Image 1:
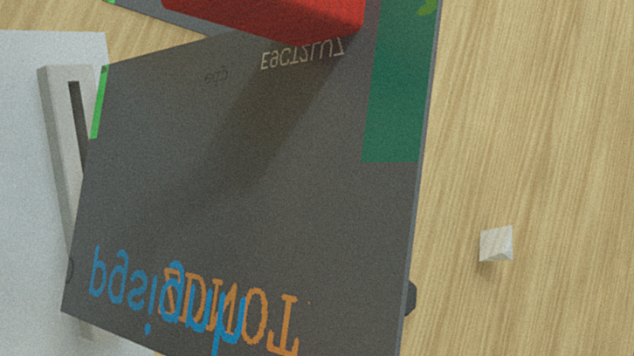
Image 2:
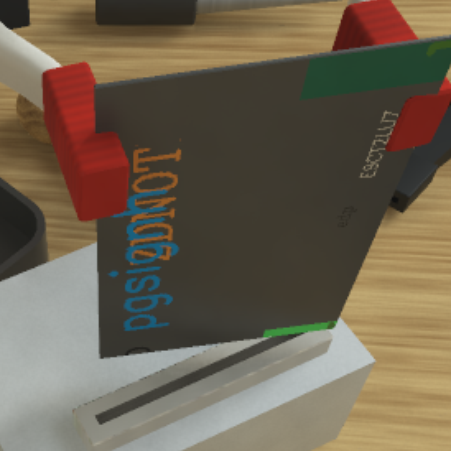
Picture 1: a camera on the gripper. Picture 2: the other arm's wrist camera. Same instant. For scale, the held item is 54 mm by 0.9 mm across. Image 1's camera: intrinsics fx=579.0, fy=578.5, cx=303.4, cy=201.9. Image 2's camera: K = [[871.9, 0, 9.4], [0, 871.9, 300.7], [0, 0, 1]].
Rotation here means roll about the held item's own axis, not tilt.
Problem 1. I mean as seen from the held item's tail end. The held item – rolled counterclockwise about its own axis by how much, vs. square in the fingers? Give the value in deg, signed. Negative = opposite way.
-8
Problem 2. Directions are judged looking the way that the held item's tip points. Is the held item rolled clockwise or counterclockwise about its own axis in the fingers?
clockwise
